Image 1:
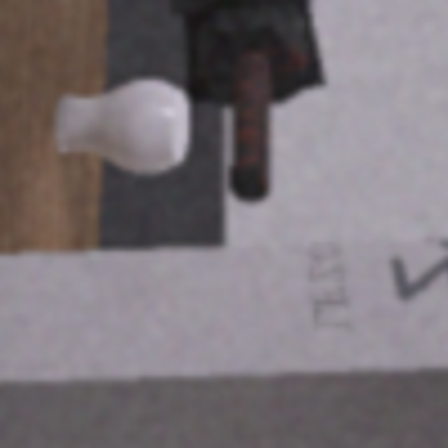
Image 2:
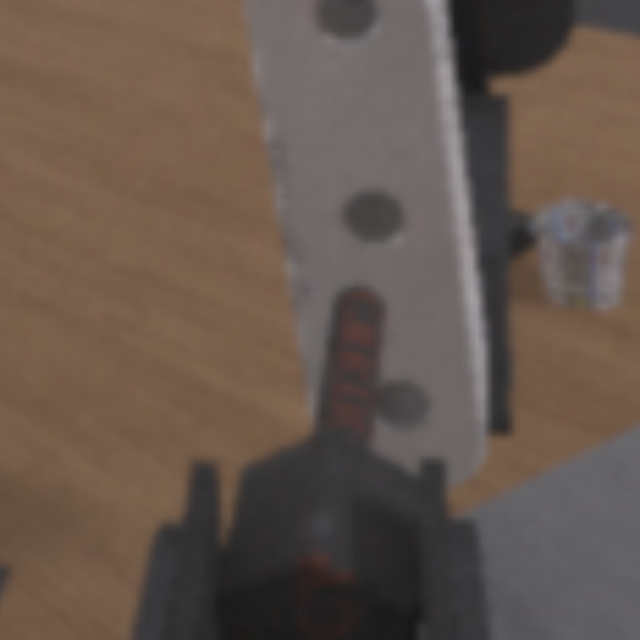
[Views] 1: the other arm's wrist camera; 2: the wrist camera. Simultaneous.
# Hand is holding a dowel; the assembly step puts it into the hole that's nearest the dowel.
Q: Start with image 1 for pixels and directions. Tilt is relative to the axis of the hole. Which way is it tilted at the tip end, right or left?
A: left
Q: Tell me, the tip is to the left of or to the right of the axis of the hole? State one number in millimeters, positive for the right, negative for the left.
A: 3.7
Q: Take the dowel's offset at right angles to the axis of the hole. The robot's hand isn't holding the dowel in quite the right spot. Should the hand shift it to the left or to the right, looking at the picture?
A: It should shift it to the left.
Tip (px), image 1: [250, 188]
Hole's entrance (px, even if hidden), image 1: [222, 316]
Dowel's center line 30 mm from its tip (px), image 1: [251, 51]
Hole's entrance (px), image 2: [374, 219]
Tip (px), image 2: [359, 306]
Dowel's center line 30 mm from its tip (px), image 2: [327, 554]
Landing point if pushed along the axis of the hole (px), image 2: [372, 191]
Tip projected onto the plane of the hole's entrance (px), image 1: [256, 313]
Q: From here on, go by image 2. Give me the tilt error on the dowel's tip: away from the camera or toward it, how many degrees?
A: Away from the camera, 2°
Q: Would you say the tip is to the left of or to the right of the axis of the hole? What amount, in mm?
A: Left, 0.6 mm
